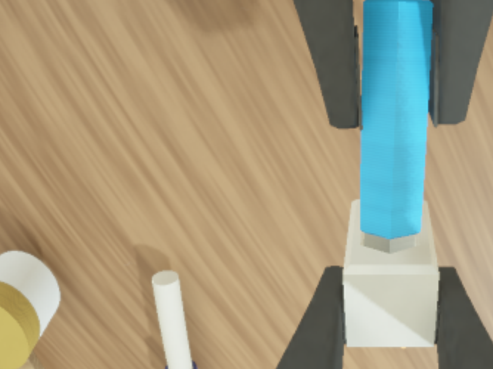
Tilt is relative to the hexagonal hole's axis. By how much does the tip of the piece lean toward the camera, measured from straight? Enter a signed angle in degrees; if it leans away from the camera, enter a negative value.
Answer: 5°

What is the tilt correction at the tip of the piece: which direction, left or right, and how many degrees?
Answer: Right, 2°

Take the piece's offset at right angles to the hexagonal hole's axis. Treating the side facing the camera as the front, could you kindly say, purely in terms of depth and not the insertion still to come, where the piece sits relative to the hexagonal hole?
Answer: In front of it

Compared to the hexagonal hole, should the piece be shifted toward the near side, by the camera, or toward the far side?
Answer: Toward the far side, 18.9 mm.

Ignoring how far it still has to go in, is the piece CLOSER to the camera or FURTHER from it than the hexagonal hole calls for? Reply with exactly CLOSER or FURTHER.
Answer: CLOSER
